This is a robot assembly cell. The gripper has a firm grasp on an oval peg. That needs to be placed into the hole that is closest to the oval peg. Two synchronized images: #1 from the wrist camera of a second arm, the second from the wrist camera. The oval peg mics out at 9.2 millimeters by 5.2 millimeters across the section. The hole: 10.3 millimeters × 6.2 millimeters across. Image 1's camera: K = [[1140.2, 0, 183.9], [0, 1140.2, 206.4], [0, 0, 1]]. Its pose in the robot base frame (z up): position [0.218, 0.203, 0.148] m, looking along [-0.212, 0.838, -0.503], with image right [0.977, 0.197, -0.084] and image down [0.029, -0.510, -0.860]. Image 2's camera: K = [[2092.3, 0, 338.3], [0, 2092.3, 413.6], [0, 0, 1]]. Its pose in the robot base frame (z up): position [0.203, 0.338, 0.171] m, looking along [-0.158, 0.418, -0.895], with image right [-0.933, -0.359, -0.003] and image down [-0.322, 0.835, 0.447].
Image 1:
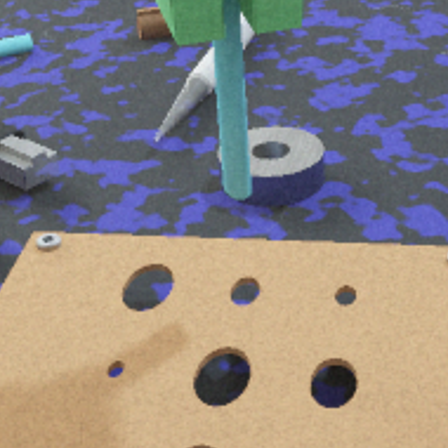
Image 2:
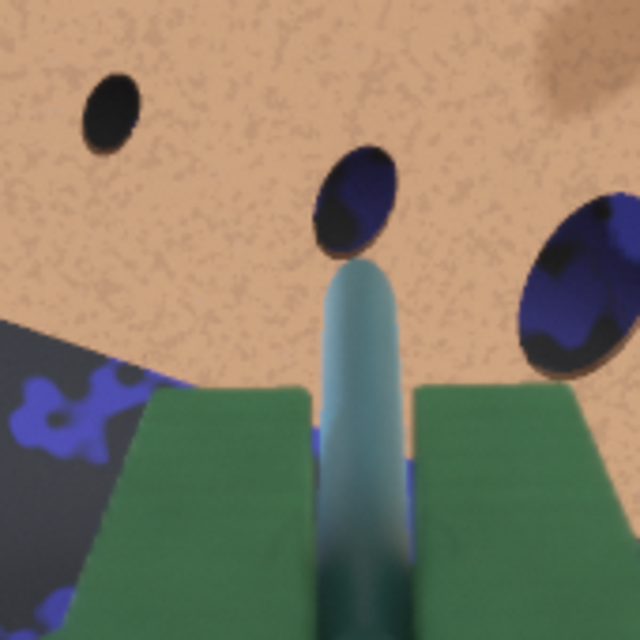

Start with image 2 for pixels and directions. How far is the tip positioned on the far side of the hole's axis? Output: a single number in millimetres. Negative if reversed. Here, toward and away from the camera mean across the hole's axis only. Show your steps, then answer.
Image 2: tip at (360, 319), hole at (355, 203)
Image 1: tip at (237, 187), hole at (245, 291)
Let g be the gap along the axis, d the offset away from image 2's camera, and s the offset to the right in image 2
s ≈ 0.3 mm
In image 2 it looks 8.0 mm out along the axis: 0.35 g + 0.93 d = 8.0
In image 1 it looks 20.1 mm out along the axis: 0.82 g + 0.56 d - 0.11 s = 20.1
Solving: g = 25.1 mm, d = -0.9 mm
Answer: -0.9
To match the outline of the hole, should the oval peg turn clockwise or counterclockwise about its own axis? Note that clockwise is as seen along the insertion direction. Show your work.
Across its tip, its midline runs from (323, 320) to (397, 318)
Matched to the hole, that would run from (325, 307) to (394, 331)
So it's rolled about 22° counterclockwise
Answer: clockwise
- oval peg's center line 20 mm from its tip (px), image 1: (230, 94)
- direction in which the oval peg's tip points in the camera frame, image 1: [0.08, 0.86, 0.50]
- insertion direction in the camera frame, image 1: [0.08, 0.86, 0.50]
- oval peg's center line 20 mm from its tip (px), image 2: (362, 453)
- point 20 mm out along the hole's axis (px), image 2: (356, 303)
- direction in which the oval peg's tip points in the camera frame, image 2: [0.00, -0.45, 0.89]
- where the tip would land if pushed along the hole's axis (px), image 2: (358, 192)
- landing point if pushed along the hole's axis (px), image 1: (244, 293)
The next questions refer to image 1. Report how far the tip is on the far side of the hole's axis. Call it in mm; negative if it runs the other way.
-1.0
